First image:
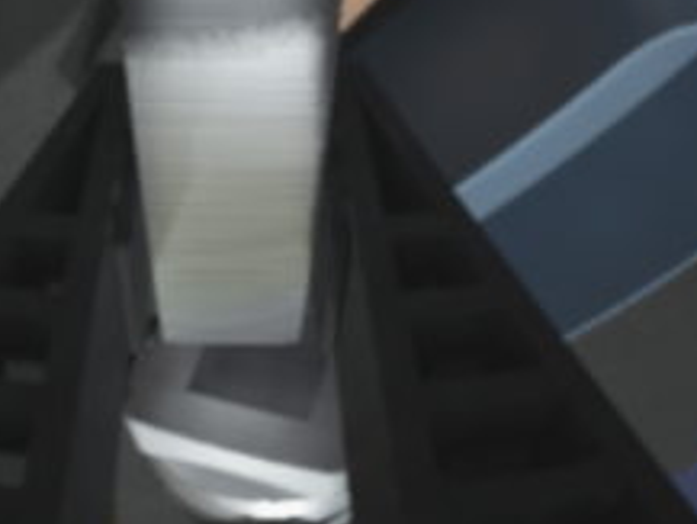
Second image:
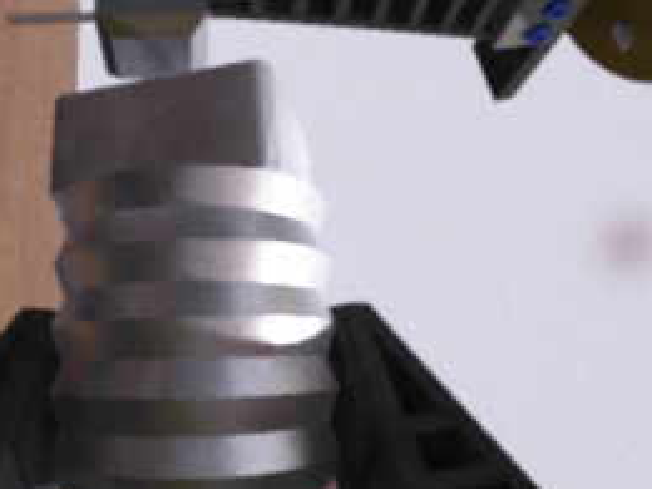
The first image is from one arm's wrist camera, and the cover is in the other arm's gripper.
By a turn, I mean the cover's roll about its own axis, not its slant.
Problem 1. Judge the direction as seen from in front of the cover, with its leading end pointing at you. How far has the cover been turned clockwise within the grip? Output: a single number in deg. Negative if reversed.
18
